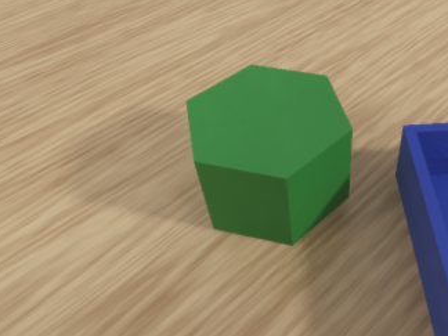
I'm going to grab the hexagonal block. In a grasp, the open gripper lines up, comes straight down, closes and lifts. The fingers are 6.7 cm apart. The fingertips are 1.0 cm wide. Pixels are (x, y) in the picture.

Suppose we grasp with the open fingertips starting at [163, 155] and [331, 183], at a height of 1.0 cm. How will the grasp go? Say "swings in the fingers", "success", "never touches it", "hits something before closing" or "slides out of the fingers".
hits something before closing
